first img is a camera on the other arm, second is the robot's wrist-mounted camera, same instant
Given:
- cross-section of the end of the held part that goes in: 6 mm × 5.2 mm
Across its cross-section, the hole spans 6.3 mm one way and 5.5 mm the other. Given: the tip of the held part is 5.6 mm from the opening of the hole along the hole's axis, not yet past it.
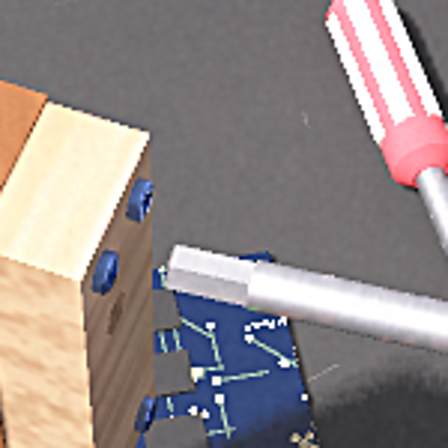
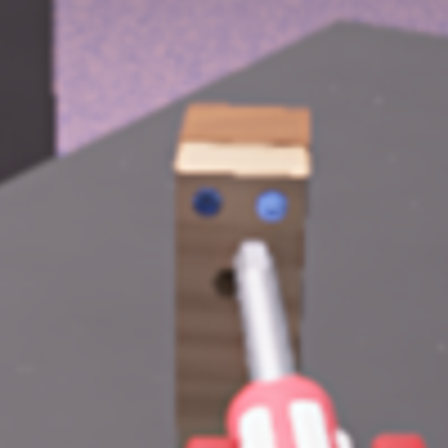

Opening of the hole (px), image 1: [116, 313]
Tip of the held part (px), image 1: [170, 266]
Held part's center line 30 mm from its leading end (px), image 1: [417, 321]
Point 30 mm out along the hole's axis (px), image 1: [348, 389]
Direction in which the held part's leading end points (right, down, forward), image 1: [-0.97, -0.23, 0.08]
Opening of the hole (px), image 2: [229, 283]
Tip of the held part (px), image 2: [253, 258]
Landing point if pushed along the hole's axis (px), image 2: [254, 244]
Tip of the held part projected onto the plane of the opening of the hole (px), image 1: [127, 252]
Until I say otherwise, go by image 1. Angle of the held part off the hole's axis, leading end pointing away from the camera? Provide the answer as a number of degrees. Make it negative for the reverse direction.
-3
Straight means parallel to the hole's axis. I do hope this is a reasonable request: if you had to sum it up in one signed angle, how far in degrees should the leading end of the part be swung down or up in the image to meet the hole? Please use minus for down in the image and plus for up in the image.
+5°
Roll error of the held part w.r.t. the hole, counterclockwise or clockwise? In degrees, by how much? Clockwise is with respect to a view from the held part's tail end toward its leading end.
Hard to tell from this view: probably between 12° clockwise and 15° counterclockwise. I'd look again from closer, or from another side.
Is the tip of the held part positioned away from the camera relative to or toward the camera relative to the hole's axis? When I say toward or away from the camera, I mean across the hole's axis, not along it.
Toward
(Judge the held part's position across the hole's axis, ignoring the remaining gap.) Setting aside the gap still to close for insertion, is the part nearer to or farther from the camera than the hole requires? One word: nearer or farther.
nearer
